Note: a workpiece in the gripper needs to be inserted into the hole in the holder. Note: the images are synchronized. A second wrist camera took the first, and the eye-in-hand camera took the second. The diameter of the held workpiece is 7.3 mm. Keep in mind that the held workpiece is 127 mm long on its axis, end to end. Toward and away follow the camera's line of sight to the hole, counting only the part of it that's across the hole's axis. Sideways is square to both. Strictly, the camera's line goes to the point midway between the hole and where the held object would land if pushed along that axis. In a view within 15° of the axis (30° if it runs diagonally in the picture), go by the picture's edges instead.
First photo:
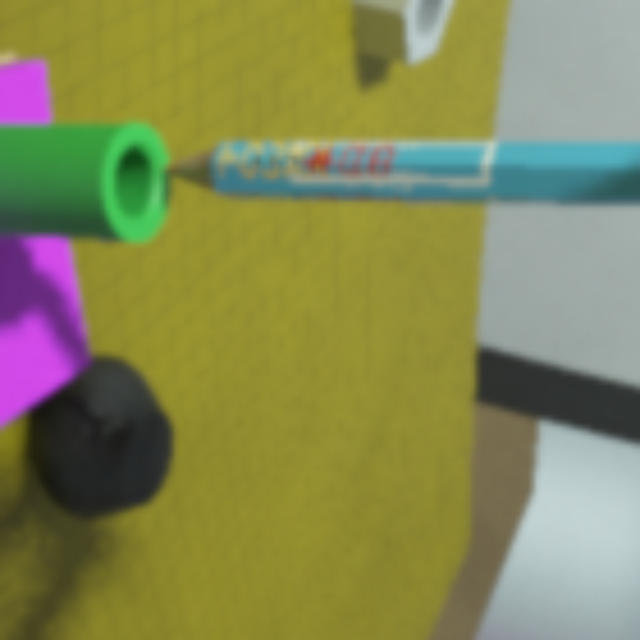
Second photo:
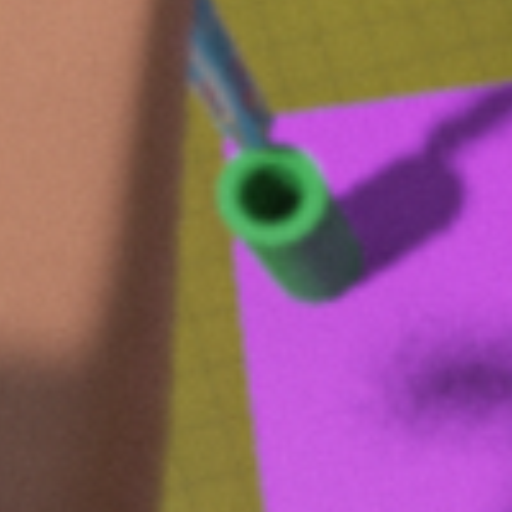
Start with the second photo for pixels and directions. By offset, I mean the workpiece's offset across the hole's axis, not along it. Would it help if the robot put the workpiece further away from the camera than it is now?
No
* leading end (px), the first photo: (164, 169)
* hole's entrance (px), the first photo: (138, 182)
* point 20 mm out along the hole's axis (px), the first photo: (268, 185)
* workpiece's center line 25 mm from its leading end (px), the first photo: (327, 171)
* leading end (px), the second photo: (263, 151)
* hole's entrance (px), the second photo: (270, 192)
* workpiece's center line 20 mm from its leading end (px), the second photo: (233, 100)
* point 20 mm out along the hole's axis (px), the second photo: (240, 144)
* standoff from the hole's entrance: 0.1 mm
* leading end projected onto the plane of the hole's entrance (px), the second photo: (264, 151)
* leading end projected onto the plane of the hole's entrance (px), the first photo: (163, 169)
